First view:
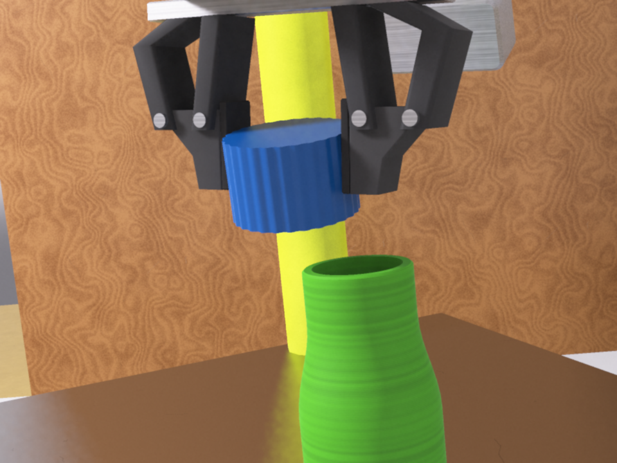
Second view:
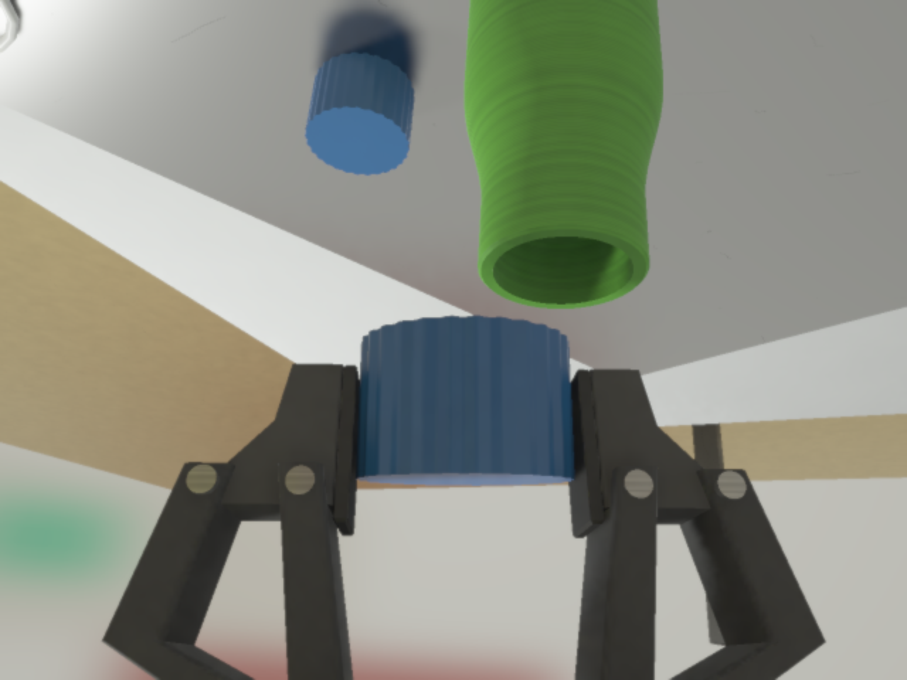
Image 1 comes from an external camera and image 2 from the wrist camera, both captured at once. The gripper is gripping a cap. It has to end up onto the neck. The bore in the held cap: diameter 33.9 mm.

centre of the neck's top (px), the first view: (357, 265)
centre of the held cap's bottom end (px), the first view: (296, 212)
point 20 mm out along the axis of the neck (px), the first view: (350, 198)
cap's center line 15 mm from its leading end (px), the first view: (290, 164)
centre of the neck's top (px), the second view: (562, 273)
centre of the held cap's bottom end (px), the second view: (464, 344)
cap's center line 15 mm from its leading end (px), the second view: (464, 425)
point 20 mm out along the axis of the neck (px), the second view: (562, 369)
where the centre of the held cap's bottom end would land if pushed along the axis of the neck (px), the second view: (469, 268)
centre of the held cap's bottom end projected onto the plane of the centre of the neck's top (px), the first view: (302, 265)
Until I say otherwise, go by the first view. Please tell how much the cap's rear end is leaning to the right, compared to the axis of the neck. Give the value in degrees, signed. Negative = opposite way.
-1
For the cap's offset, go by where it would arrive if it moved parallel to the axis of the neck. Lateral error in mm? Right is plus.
-16.4 mm
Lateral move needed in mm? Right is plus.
16.4 mm
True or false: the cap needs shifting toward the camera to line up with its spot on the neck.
True
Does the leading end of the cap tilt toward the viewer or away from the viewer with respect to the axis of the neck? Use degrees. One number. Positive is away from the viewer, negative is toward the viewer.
9
